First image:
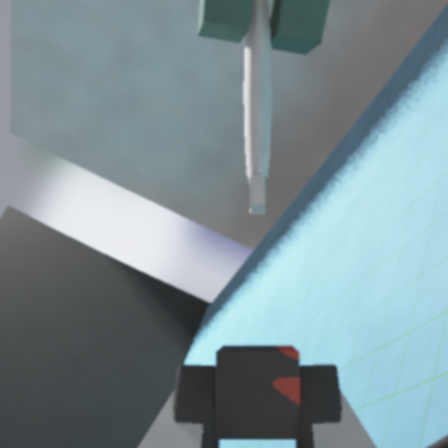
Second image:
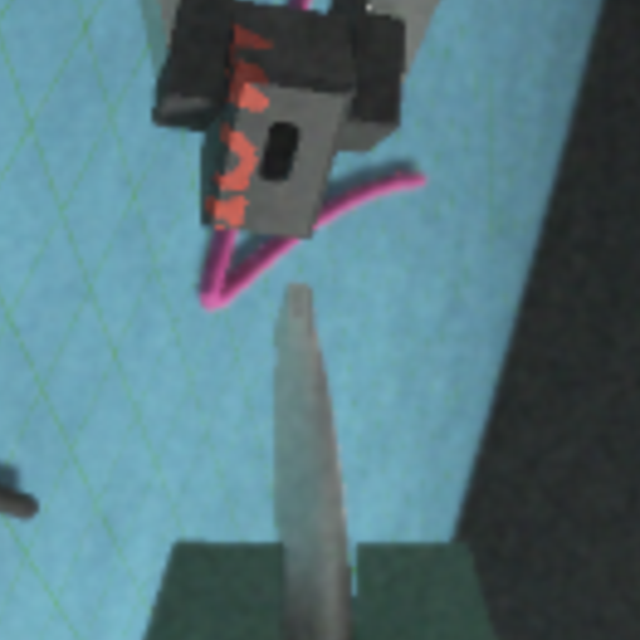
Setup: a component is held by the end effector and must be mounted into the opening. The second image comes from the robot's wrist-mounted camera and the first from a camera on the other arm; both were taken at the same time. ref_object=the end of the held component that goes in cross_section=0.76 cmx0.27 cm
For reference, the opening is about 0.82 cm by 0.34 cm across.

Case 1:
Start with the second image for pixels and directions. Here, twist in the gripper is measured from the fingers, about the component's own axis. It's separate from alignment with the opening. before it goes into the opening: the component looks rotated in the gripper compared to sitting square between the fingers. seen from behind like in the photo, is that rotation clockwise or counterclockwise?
clockwise
